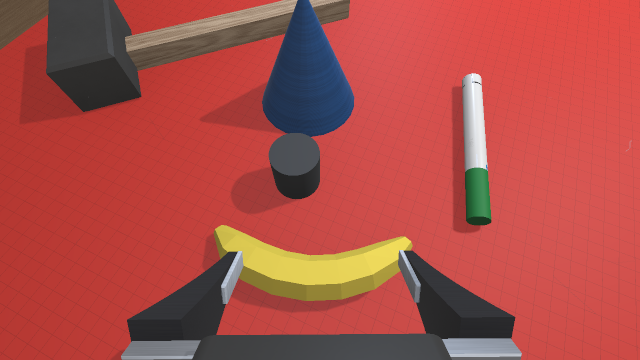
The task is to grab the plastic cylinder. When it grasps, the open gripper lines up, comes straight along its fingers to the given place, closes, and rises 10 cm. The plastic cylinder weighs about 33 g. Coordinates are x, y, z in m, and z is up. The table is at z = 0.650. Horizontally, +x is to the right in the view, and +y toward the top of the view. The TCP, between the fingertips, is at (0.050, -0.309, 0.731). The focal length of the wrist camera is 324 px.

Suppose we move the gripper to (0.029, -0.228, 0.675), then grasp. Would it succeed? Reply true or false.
true

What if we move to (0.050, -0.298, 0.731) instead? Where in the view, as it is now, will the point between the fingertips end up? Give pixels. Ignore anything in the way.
(320, 234)

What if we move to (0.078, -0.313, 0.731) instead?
(384, 267)

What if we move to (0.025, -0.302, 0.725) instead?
(267, 247)

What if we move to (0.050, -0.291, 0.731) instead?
(320, 220)

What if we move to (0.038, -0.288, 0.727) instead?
(297, 218)

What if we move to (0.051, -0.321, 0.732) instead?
(324, 285)

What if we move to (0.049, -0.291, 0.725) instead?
(319, 224)
